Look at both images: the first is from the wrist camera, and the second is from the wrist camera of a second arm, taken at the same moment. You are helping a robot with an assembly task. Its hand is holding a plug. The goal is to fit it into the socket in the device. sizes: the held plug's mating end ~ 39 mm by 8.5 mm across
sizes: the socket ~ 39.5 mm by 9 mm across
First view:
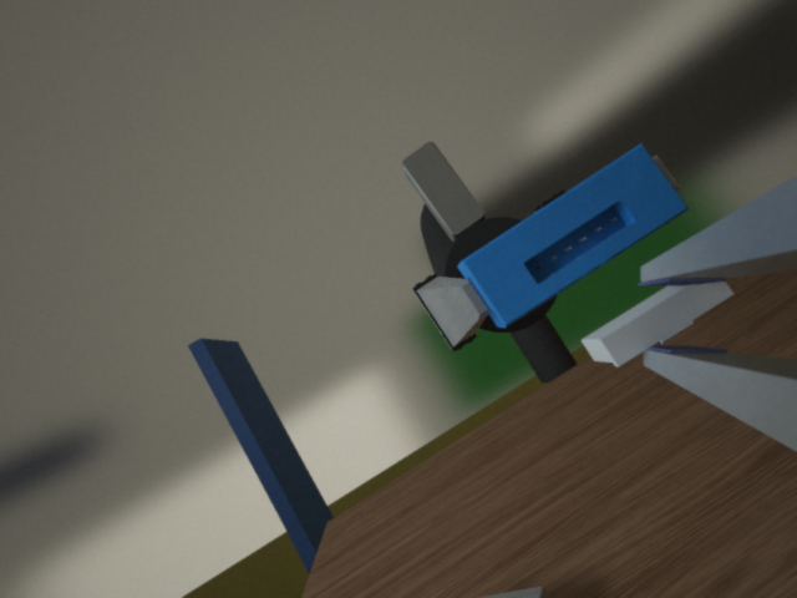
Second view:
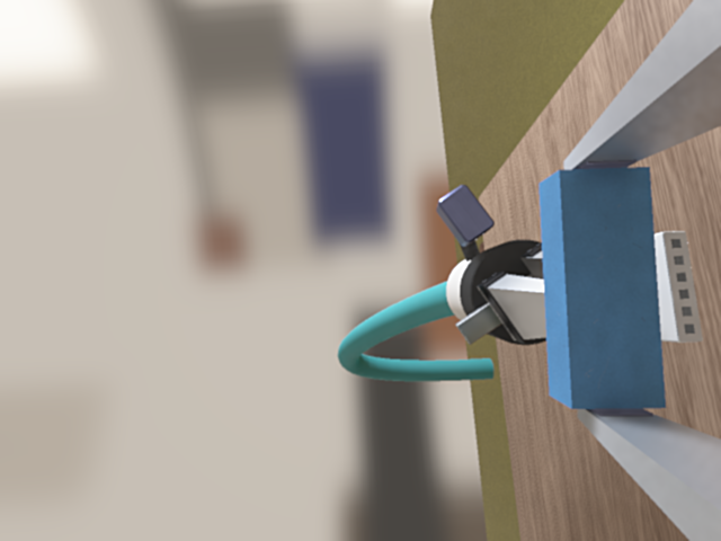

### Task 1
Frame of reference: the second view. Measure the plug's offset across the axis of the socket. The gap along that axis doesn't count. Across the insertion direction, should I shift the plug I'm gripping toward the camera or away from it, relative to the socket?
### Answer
I should shift it toward the camera.

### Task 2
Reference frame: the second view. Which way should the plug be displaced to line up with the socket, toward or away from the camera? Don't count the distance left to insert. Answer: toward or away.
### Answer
toward

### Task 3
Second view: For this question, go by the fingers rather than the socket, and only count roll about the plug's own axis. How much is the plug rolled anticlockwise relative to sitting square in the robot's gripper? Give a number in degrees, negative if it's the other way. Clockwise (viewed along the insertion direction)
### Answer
31

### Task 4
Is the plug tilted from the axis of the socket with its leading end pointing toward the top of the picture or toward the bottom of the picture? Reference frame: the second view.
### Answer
Up

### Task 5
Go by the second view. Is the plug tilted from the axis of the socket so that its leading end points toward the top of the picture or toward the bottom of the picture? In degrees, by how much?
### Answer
Up, 4°

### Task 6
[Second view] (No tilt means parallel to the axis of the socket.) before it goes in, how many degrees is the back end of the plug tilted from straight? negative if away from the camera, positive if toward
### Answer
+2°

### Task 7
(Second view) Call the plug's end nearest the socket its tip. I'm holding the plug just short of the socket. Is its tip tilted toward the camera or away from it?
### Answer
Away from the camera.
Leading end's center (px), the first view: [636, 320]
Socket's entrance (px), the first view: [579, 242]
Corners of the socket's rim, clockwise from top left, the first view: [522, 263], [621, 199], [636, 221], [537, 285]
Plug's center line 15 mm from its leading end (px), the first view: [664, 317]
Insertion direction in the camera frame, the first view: [0.07, 0.04, 1.00]
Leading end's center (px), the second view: [682, 285]
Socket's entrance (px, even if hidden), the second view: [591, 287]
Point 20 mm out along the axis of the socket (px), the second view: [563, 287]
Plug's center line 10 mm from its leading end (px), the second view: [660, 287]
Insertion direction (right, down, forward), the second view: [-0.05, -0.06, -1.00]
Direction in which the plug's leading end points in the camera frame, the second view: [-0.01, -0.13, -0.99]
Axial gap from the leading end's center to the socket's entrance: 1.6 mm
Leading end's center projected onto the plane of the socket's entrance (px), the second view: [686, 285]
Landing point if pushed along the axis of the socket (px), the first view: [634, 320]

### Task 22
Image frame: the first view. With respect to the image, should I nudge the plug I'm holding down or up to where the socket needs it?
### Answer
up
